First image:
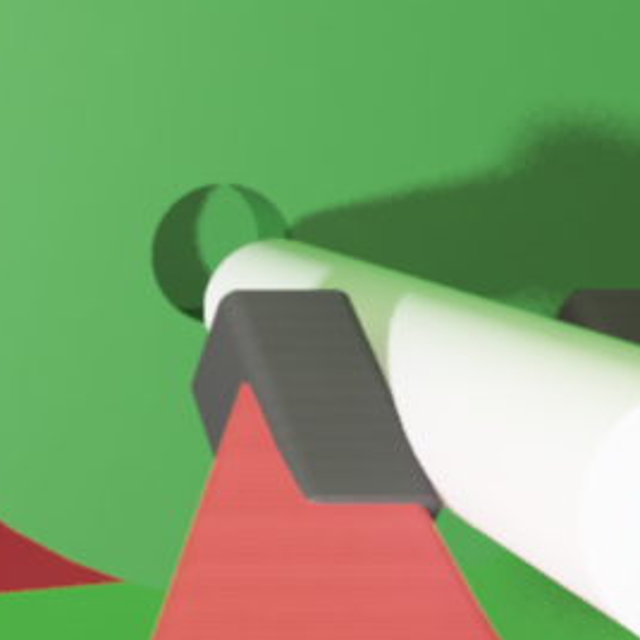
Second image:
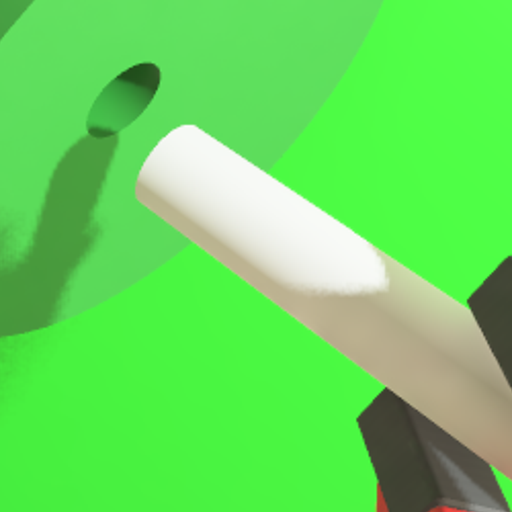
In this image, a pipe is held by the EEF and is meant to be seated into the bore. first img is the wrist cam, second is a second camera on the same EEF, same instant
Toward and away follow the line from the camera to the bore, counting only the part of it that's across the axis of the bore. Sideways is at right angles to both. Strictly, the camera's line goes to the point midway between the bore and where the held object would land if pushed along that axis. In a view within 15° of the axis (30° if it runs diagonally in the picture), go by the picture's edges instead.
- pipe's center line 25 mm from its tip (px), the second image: (296, 256)
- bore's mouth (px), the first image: (222, 254)

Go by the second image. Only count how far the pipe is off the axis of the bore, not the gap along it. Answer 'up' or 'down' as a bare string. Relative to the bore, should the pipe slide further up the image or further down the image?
up

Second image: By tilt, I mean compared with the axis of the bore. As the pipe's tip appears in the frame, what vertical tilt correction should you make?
Tip tilted up

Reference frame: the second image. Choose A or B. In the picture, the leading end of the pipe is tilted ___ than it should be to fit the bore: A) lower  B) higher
A
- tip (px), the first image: (278, 310)
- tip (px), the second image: (167, 164)
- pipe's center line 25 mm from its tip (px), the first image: (349, 343)

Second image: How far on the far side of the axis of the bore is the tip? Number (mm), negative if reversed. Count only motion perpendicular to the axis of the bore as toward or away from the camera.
-2.7
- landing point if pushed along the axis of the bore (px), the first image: (226, 286)
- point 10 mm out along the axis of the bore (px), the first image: (256, 268)
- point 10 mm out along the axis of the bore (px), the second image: (163, 139)
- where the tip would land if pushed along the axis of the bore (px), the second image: (108, 105)
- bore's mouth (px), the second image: (123, 101)
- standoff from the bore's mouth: 15.0 mm
